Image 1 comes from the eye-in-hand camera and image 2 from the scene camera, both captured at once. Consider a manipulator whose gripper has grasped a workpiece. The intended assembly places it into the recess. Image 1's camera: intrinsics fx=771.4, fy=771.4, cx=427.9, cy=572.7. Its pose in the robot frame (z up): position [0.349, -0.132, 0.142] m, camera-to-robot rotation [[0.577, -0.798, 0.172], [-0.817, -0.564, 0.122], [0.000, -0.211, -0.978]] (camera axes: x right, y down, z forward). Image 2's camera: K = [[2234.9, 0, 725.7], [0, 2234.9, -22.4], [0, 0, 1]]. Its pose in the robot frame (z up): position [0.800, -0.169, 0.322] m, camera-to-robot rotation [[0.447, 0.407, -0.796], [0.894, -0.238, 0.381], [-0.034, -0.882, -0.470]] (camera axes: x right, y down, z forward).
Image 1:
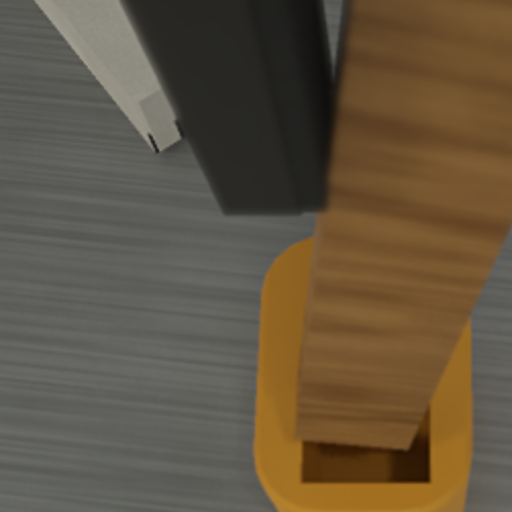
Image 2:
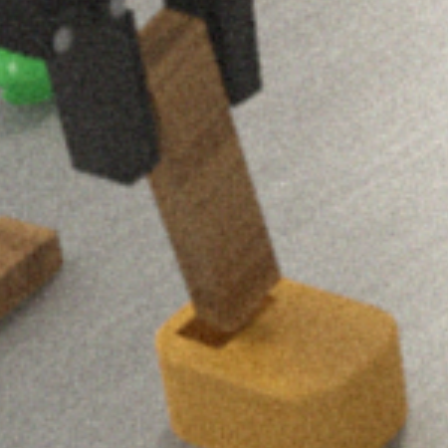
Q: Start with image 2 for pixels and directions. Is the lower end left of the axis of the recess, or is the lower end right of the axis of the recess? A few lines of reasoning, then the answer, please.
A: Lower end at x=241, y=301, recess at x=226, y=316
Gap along the axis ≈ 3.8 mm
Pushed straight in, it lands at x=243, y=314
Its miss has a component of 16.6 px right
Scale that way ≈ 4.59 px/mm
Offset = 16.6 / 4.59 = 3.6 mm
=> right
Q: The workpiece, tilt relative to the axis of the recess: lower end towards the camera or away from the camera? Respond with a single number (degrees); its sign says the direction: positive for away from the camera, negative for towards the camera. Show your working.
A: If it were straight, the workpiece would be seen about 55° from end-on
It's seen about 43° from end-on
Its upper end leans 55 - 43 = 12° towards the camera, so its lower end points away from the camera
=> 12
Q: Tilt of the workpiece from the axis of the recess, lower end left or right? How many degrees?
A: right, 6 deg
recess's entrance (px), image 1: x=366, y=443
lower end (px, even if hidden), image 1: x=351, y=416
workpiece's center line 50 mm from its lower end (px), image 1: x=417, y=181
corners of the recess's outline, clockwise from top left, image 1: x=303, y=404, x=430, y=404, x=430, y=483, x=300, y=483
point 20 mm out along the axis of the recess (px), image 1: x=355, y=389
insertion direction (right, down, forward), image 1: [0.00, 0.21, 0.98]
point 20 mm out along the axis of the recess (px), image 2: x=214, y=242
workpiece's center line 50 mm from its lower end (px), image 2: x=189, y=144
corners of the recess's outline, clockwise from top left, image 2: x=172, y=334, x=232, y=283, x=280, y=298, x=220, y=350
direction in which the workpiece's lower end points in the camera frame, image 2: [0.07, 0.75, 0.66]
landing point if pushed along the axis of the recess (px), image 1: x=354, y=426
